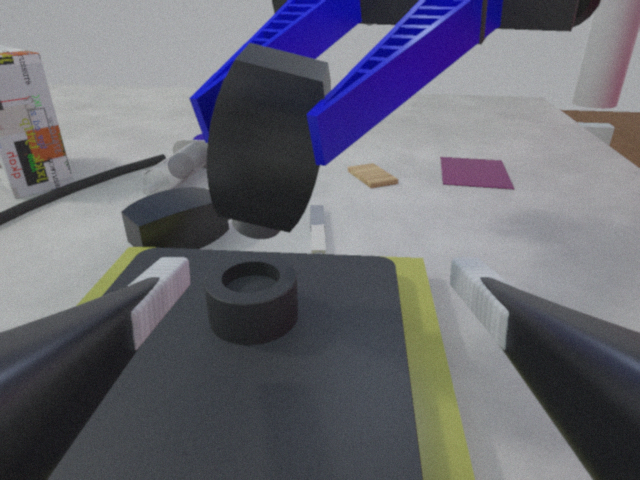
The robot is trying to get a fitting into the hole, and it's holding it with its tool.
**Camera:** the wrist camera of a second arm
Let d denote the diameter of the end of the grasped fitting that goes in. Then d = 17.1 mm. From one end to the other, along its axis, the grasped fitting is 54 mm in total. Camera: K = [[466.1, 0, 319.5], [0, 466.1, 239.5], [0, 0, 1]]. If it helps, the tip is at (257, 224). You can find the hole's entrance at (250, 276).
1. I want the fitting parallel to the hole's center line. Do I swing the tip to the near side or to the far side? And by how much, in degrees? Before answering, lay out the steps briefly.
If it were straight, the fitting would be seen about 64° from end-on
It's seen about 54° from end-on
Its top leans 64 - 54 = 10° to the near side, so its tip points to the far side
Final answer: Near side, 10 degrees
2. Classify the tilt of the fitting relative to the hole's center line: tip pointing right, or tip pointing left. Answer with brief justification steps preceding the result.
Tip at (257, 224)
50 mm back along its center line: (281, 76)
If it were straight, that would be at (245, 65)
The difference has a component of 34.0 px right
At about 3.64 px/mm, that's 34.0 / 3.64 = 9.3 mm
Its top leans asin(9.3 / 50) = 11° that way, so its tip points left
Final answer: Left
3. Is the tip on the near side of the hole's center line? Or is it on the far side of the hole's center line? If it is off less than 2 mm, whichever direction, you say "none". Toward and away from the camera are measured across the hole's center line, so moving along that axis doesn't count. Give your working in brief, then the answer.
Tip at (257, 224), hole at (250, 276)
Gap along the axis ≈ 15.5 mm
Pushed straight in, it lands at (259, 264)
Its miss has a component of 11.3 px to the far side
Scale that way ≈ 1.54 px/mm
Offset = 11.3 / 1.54 = 7.3 mm
Final answer: Far side
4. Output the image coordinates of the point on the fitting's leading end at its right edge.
(280, 226)
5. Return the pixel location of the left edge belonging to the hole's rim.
(221, 278)
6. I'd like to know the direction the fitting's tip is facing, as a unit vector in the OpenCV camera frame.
[-0.21, 0.78, 0.59]
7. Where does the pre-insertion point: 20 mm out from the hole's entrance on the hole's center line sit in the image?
(246, 222)
